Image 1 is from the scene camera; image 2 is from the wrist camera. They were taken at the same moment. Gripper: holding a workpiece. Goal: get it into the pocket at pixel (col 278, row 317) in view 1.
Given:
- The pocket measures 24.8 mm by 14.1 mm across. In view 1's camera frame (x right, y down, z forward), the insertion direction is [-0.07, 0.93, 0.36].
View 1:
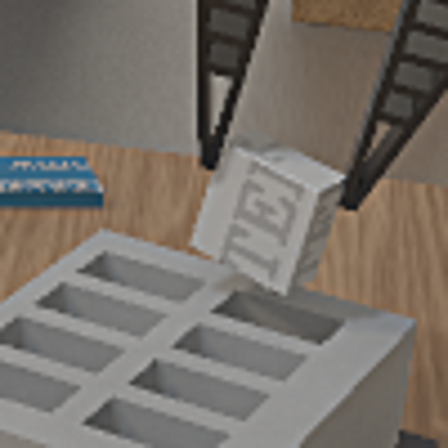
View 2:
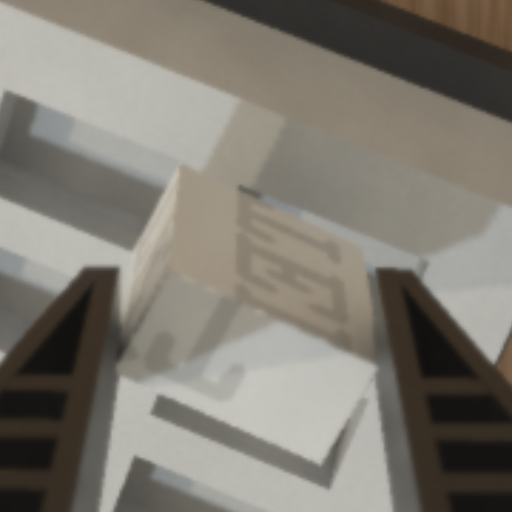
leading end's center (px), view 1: (251, 263)
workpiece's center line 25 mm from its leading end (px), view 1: (285, 159)
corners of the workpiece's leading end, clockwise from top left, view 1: (189, 246), (220, 230), (313, 280), (284, 297)
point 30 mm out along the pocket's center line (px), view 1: (296, 185)
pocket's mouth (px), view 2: (313, 271)
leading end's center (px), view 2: (247, 249)
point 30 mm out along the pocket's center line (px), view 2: (279, 402)
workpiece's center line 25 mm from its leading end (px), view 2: (246, 369)
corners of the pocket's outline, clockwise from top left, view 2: (238, 184), (429, 261), (387, 357), (201, 280)
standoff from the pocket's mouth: 8.5 mm
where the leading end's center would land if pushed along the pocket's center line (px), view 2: (258, 219)
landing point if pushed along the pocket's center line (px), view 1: (246, 299)
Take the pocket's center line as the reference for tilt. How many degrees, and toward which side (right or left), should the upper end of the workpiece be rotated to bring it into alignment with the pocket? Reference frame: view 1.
9° to the left
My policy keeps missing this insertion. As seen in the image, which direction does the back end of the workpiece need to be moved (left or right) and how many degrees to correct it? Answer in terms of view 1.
Left, 9 degrees
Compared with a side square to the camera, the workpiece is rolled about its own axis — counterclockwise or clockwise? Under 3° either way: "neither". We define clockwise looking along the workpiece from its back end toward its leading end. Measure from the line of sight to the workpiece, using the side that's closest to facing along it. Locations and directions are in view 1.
clockwise
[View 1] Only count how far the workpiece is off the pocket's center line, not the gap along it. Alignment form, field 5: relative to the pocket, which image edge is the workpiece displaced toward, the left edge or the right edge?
Left edge
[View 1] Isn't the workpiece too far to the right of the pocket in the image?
No
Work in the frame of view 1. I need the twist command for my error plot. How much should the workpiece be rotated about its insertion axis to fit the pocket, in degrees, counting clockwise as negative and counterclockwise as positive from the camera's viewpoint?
7°
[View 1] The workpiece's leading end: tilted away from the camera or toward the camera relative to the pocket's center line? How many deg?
away, 2°
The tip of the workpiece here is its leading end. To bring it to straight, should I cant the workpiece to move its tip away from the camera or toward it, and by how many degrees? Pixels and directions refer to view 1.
Tip toward the camera, 2°
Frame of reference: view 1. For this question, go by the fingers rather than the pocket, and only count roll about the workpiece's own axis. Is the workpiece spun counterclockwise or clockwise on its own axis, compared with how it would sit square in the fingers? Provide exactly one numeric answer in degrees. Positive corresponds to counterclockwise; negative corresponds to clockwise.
-26
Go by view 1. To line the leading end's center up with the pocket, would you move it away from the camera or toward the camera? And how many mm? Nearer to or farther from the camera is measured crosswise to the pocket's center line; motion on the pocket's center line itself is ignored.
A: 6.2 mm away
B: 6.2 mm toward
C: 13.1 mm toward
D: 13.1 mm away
B
